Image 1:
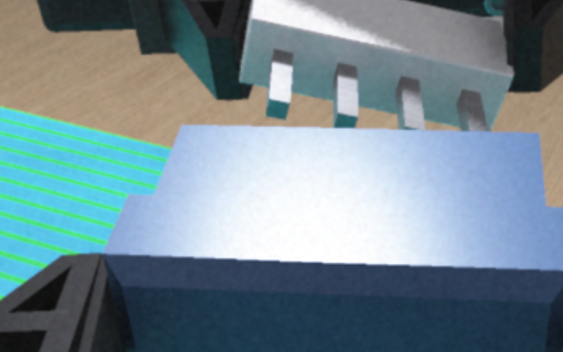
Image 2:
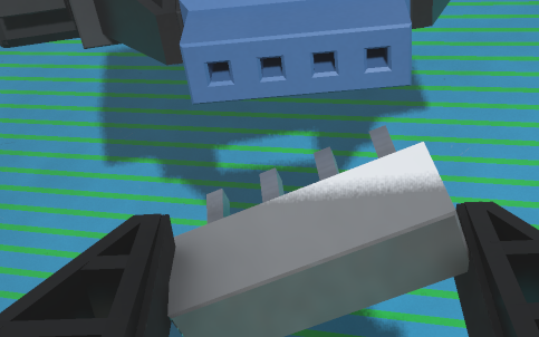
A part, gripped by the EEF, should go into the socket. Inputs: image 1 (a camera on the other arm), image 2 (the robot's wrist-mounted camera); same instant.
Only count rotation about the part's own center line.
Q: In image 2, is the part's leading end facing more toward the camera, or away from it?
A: Away

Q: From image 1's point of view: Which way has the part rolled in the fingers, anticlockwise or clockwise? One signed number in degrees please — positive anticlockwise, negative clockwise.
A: -19
